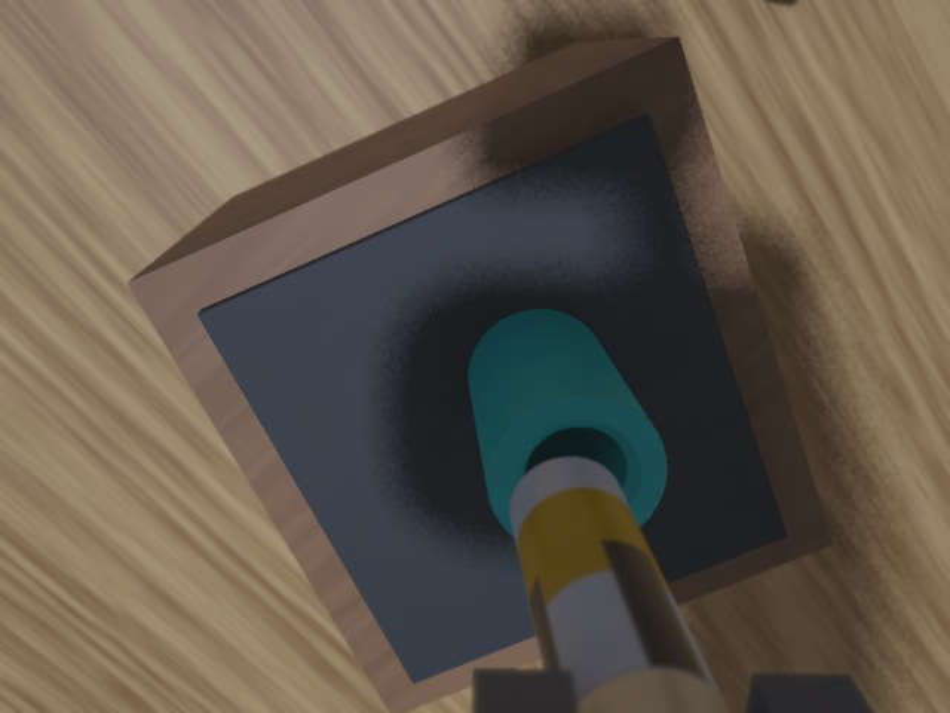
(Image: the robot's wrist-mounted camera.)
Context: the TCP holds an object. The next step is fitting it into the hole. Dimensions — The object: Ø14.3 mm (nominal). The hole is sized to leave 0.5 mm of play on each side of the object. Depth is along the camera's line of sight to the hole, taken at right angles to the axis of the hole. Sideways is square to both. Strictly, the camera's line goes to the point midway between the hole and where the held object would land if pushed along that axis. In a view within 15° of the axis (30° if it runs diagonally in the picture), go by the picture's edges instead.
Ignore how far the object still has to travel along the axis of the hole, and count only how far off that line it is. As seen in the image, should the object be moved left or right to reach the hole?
Right
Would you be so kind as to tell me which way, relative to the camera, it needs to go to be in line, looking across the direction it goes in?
Away from the camera
